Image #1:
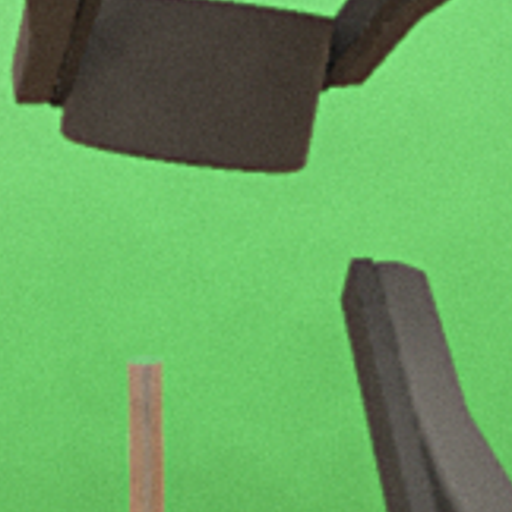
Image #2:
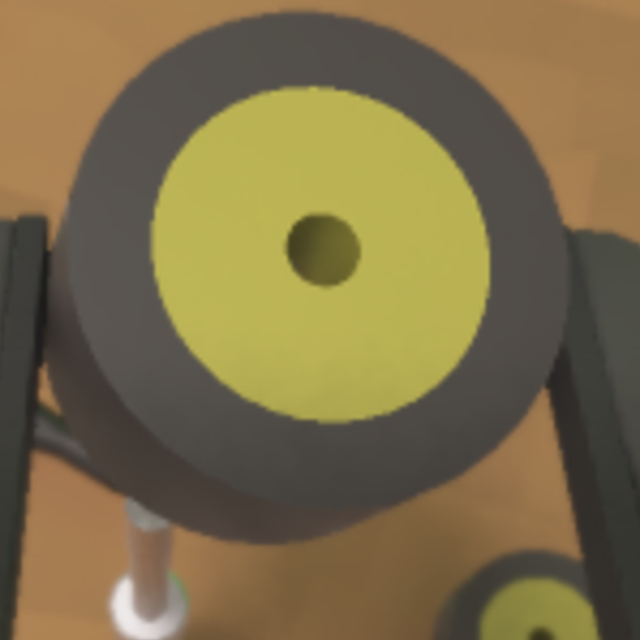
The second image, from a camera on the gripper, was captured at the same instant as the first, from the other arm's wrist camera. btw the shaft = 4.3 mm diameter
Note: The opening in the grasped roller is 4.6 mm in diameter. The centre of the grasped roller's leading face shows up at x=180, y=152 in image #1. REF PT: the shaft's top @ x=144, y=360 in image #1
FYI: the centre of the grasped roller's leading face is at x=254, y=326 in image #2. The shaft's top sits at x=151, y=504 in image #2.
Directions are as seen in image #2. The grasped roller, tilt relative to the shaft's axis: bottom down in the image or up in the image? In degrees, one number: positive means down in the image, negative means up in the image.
-3
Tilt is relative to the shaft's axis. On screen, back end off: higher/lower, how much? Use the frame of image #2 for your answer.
Lower, 3°
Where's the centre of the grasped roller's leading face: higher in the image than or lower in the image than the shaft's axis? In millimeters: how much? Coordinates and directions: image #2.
Higher, 7.9 mm
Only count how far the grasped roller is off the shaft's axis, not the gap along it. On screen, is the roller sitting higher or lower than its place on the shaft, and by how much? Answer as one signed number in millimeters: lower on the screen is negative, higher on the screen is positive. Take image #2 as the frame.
+7.9 mm
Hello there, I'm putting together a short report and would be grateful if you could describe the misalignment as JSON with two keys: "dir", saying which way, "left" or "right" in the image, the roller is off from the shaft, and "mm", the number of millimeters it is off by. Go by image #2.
{"dir": "right", "mm": 7.3}
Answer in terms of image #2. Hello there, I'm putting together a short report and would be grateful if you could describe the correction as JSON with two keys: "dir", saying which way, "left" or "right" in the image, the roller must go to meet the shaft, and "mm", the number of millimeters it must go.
{"dir": "left", "mm": 7.3}
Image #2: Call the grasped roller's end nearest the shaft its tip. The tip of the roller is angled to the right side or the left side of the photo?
It is angled to the left side.
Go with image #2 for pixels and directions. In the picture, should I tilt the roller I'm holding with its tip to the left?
No
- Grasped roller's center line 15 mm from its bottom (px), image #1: x=200, y=29
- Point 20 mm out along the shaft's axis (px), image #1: x=142, y=196
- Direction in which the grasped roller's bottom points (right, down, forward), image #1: [-0.13, 0.96, 0.25]
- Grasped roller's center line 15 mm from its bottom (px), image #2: x=309, y=265
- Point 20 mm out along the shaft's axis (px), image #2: x=152, y=450
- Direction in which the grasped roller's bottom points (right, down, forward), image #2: [-0.14, 0.26, 0.96]
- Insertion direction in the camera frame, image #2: [0.02, 0.31, 0.95]
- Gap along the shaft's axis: 24.1 mm
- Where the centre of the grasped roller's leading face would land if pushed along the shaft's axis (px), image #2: x=236, y=411
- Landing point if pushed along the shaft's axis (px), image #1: x=181, y=339
